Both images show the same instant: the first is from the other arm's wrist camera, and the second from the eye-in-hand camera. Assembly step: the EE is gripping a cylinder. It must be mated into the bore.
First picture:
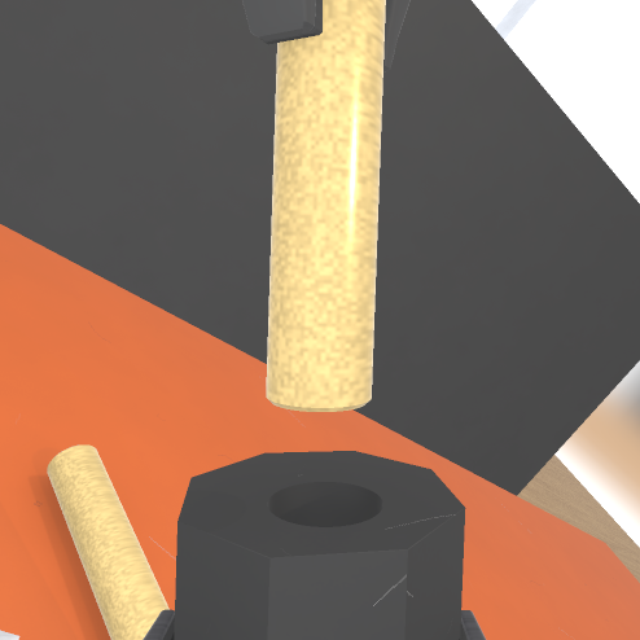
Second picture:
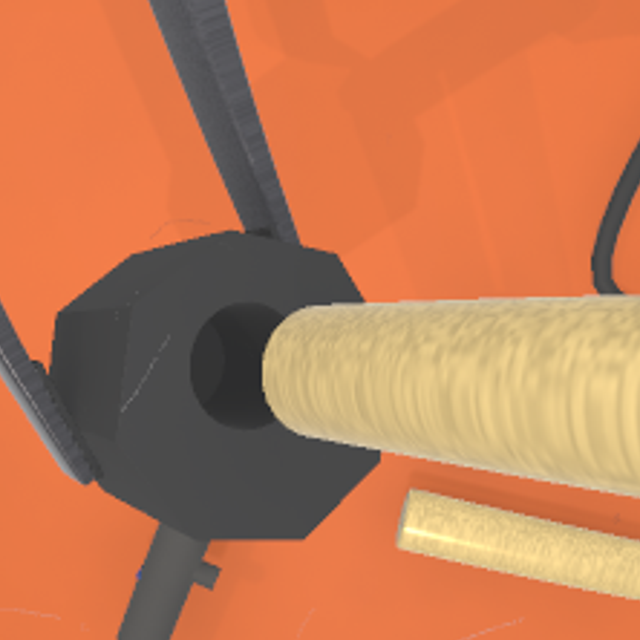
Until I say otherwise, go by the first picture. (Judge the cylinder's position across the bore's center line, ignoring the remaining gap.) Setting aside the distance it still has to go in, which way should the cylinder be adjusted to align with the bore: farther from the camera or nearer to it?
Nearer

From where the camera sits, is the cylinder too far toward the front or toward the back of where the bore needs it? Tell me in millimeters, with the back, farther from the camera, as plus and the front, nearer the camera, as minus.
+1.3 mm

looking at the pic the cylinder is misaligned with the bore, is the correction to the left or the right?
to the right

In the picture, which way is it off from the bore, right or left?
left
